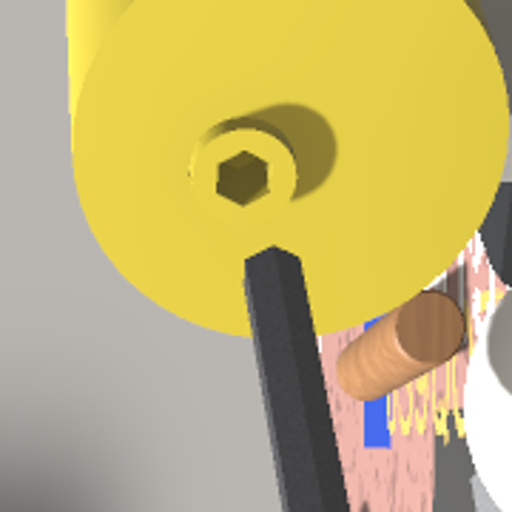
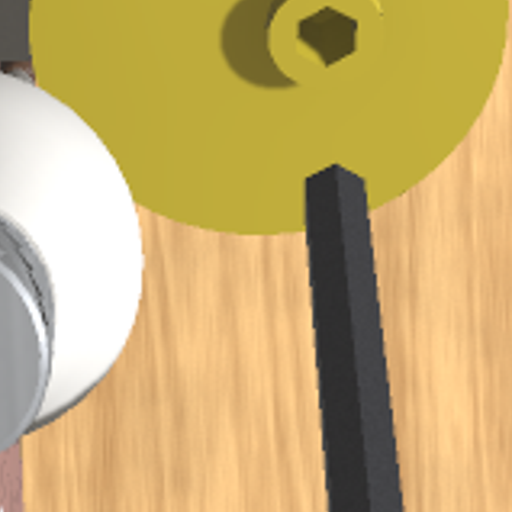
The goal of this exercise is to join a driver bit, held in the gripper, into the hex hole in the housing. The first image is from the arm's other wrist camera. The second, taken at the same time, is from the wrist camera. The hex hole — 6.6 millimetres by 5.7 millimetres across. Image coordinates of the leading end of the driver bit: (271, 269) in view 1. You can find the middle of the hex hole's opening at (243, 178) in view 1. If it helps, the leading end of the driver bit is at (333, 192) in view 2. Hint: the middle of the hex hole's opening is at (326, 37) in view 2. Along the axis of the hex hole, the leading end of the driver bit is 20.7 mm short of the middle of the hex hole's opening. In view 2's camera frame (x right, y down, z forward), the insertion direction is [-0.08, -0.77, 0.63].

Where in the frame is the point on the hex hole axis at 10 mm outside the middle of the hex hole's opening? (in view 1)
(251, 232)
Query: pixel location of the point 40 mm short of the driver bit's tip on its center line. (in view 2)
(360, 463)
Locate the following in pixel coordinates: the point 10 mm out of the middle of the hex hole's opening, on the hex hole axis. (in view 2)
(335, 97)
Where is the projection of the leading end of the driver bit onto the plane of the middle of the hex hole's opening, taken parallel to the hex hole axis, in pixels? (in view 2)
(315, 61)
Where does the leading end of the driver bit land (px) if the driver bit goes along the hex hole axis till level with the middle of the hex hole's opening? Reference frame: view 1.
(254, 155)
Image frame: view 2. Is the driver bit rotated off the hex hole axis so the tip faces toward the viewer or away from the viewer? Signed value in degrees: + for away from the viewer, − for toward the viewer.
6
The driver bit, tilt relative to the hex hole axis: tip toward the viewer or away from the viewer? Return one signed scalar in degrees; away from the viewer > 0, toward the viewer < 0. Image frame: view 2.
6
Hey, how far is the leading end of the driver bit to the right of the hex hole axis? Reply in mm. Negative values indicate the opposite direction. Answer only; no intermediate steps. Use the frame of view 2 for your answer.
-1.5
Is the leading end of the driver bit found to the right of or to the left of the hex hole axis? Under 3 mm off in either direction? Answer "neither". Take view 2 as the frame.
neither
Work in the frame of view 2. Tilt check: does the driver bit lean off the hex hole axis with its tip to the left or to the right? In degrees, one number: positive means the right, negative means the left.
1
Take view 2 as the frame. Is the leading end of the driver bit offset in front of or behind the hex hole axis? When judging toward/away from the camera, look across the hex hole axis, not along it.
Behind
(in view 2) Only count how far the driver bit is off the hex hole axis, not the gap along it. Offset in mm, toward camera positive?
-2.5 mm
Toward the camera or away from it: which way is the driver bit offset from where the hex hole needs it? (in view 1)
Toward
